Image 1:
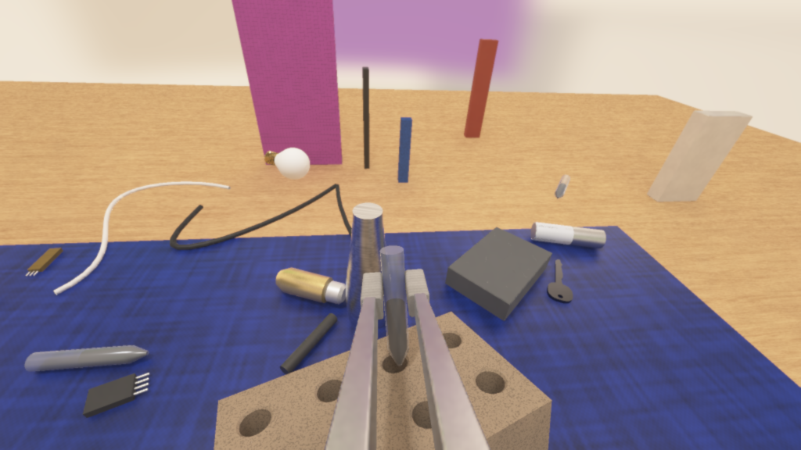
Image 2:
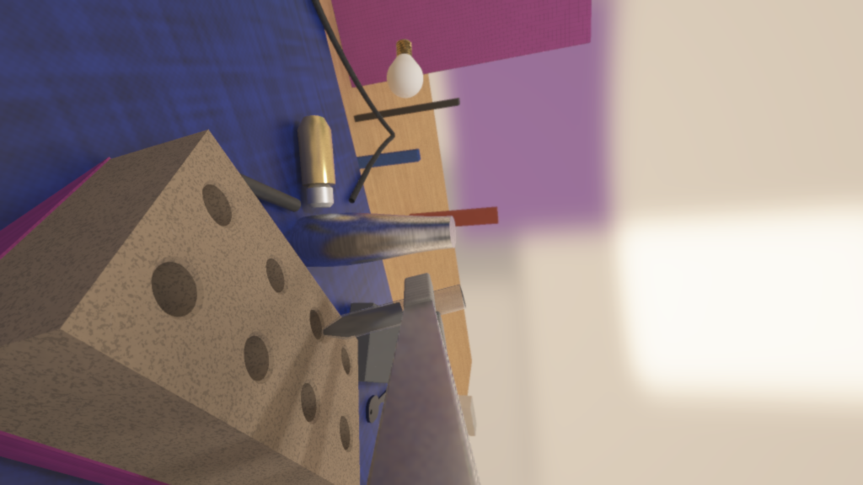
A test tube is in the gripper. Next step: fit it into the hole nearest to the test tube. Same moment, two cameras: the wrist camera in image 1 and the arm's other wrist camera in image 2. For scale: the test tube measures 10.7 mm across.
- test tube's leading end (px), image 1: (399, 364)
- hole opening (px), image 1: (394, 361)
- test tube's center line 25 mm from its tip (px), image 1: (396, 321)
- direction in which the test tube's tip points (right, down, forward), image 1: [0.06, 0.95, 0.30]
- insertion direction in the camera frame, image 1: [0.09, 0.94, 0.31]
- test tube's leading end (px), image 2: (322, 332)
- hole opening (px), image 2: (317, 323)
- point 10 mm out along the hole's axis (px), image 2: (339, 317)
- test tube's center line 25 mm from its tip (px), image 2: (378, 318)
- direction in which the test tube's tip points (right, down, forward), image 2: [-0.97, 0.25, -0.01]
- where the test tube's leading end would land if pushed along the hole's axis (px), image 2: (317, 334)
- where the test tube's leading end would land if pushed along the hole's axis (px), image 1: (399, 367)
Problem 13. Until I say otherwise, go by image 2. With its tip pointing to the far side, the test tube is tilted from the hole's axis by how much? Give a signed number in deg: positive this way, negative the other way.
-2
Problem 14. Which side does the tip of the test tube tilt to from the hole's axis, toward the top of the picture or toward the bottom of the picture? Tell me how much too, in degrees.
1° up
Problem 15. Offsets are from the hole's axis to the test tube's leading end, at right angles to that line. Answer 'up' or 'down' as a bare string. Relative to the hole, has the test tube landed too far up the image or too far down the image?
down
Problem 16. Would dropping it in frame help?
No
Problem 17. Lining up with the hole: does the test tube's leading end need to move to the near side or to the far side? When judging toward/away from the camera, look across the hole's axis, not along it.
far side
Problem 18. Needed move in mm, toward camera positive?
-2.5 mm
